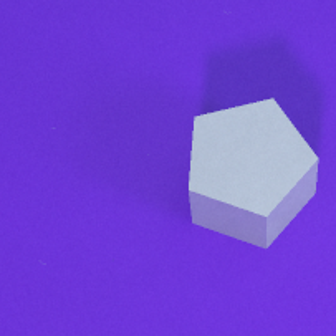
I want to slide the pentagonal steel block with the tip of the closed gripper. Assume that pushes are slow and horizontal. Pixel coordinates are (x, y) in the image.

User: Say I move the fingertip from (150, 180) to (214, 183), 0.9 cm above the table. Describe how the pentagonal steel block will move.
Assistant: It slides along with almost no turn.
